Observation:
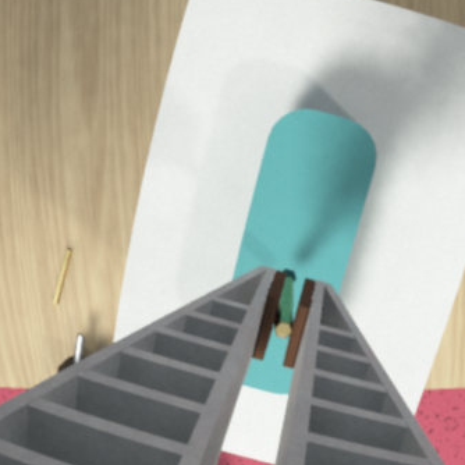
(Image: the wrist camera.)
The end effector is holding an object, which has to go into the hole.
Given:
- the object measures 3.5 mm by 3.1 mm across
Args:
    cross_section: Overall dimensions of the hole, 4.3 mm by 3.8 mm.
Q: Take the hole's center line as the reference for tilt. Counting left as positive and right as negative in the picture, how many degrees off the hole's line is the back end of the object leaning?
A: -4°
